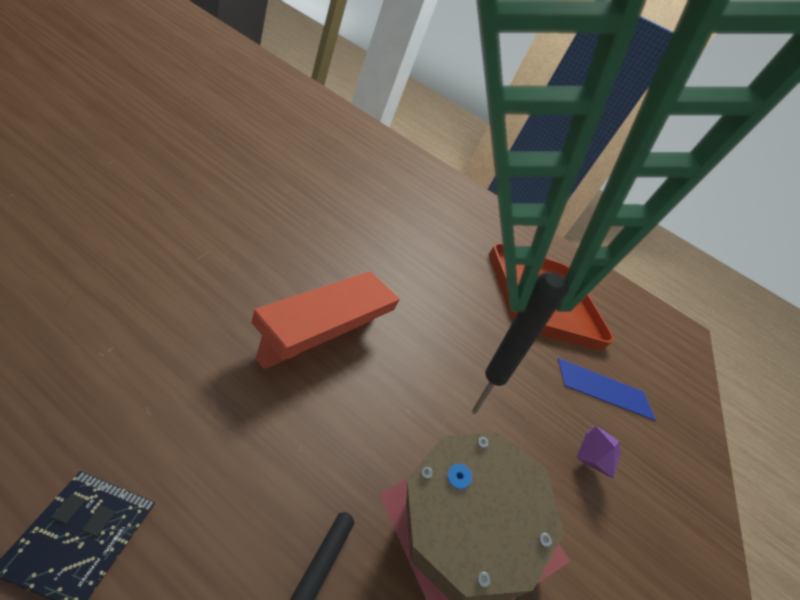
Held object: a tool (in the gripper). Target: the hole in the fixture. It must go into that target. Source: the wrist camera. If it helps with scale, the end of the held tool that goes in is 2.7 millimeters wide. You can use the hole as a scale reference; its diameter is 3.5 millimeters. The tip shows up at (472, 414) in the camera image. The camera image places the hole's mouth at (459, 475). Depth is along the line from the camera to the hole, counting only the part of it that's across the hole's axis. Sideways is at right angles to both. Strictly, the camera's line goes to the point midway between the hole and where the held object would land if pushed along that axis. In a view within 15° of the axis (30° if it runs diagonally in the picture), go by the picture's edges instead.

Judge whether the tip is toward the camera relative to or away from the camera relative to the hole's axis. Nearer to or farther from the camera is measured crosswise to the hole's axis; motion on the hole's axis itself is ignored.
away
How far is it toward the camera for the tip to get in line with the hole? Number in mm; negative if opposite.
23.9
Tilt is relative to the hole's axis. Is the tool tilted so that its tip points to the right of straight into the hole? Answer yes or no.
no
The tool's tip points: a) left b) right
a
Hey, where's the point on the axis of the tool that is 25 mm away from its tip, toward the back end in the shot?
(486, 391)
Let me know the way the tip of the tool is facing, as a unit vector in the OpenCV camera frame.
[-0.11, 0.61, 0.78]
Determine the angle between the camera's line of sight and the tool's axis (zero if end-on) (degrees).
28
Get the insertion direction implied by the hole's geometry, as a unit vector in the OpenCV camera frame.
[0.00, 0.63, 0.78]
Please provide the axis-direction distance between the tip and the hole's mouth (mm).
19.6
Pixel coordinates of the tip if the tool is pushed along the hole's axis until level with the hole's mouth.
(467, 429)
